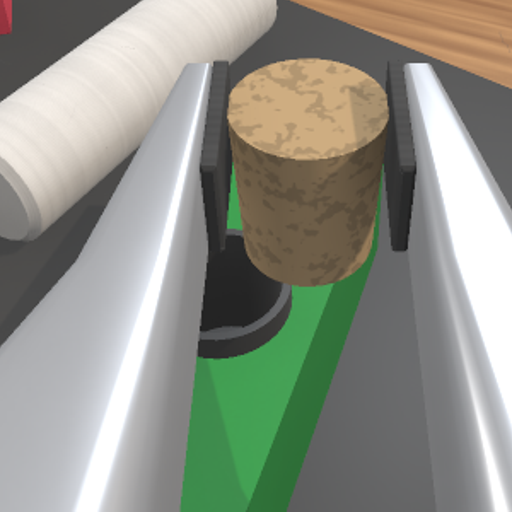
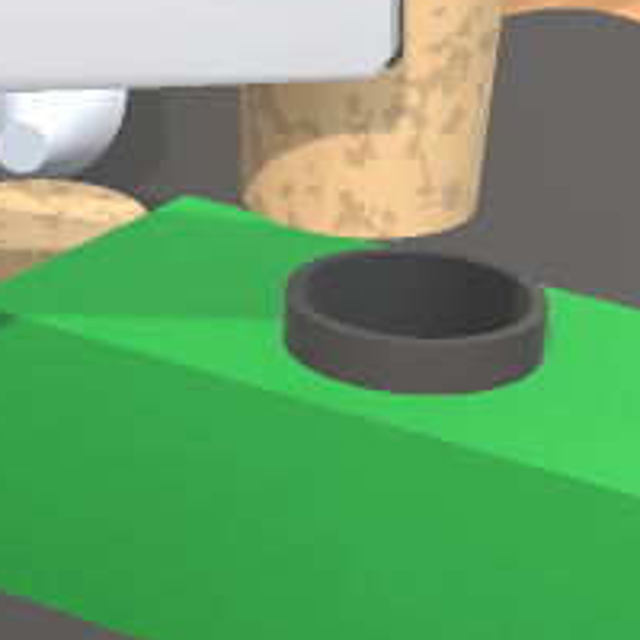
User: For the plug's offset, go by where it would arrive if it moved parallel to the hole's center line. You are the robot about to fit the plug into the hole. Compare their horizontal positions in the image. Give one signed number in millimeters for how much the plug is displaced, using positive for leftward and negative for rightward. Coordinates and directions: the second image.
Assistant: +6.0 mm
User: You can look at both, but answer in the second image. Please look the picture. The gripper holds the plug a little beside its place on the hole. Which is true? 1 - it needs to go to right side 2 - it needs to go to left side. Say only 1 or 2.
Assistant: 1
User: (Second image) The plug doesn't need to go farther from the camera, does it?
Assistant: Yes, it does.
